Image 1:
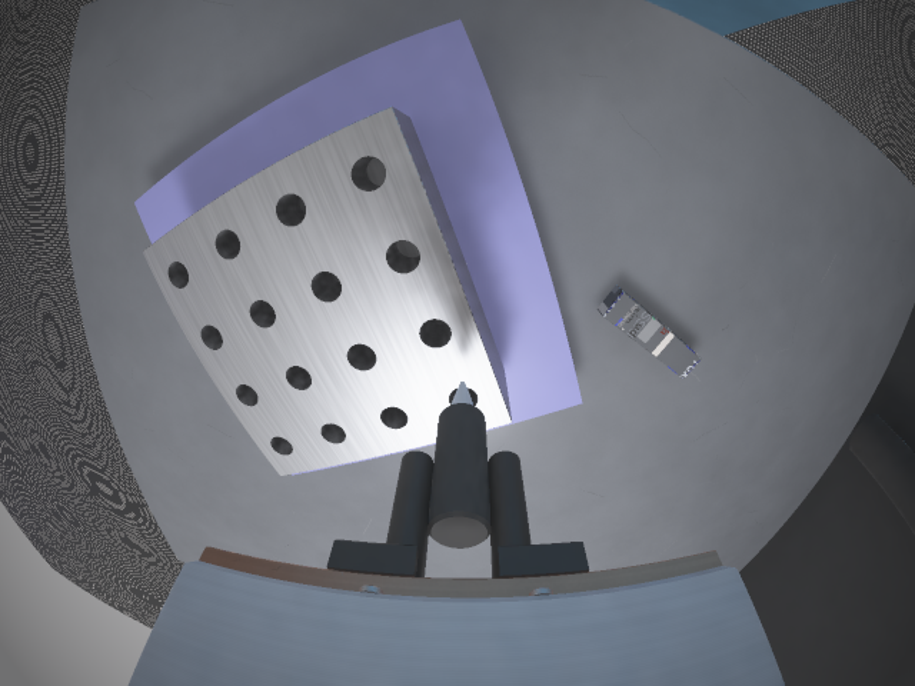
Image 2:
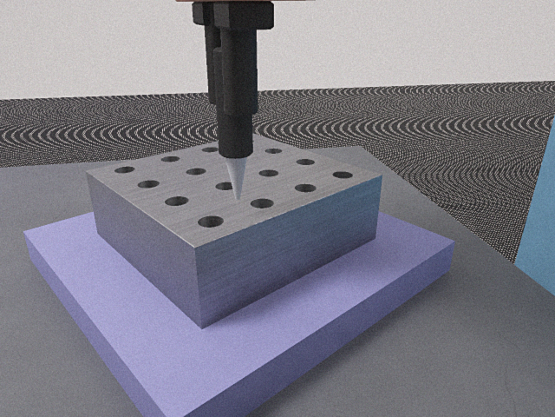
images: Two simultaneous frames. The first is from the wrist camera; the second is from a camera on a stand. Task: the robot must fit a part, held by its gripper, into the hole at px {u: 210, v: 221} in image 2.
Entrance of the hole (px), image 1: (463, 399)
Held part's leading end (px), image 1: (462, 383)
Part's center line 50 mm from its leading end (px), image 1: (460, 476)
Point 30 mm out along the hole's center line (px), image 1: (462, 445)
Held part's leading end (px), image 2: (237, 199)
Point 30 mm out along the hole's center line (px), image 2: (206, 164)
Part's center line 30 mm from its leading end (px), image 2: (235, 140)
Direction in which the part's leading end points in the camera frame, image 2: [0.00, 0.91, 0.42]
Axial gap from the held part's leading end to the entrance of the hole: 9.7 mm
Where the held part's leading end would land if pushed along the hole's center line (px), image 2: (238, 216)
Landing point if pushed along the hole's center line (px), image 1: (463, 370)
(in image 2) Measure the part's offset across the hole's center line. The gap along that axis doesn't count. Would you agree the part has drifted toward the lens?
No
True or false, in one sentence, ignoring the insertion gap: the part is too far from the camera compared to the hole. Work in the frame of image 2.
True, it is too far from the camera.
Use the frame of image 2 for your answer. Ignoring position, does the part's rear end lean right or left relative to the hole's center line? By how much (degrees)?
0 degrees
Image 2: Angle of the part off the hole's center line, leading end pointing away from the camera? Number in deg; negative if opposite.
0
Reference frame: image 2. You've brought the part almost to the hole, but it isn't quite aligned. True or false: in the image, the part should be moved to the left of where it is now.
True
